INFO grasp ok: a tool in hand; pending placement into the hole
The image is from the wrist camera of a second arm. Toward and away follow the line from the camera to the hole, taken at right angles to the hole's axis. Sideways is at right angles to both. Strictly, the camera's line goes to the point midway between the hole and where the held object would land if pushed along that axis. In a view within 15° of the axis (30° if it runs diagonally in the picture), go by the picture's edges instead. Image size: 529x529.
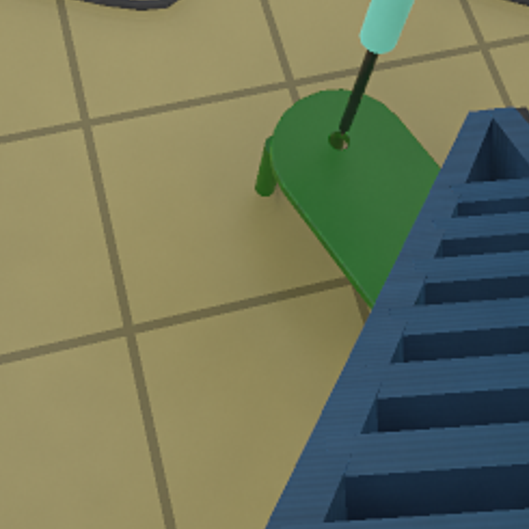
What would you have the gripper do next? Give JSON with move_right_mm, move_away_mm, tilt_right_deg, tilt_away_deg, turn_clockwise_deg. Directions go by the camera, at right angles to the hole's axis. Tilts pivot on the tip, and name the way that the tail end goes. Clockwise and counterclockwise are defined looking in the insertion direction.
{"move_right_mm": 0.0, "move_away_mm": 0.0, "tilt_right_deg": 0, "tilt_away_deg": 0, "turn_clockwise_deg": 0}
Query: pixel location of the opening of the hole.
(339, 140)
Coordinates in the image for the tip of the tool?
(341, 134)
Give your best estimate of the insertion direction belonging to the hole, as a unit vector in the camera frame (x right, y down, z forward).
[-0.05, 0.47, 0.88]
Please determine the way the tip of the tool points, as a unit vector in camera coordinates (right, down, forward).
[-0.05, 0.47, 0.88]
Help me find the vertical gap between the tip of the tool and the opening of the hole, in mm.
2.7
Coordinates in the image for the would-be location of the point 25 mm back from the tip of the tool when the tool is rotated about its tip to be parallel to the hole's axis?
(362, 79)
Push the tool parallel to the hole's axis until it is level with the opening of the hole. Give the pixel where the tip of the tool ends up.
(339, 140)
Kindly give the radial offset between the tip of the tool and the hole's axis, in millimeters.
0.0
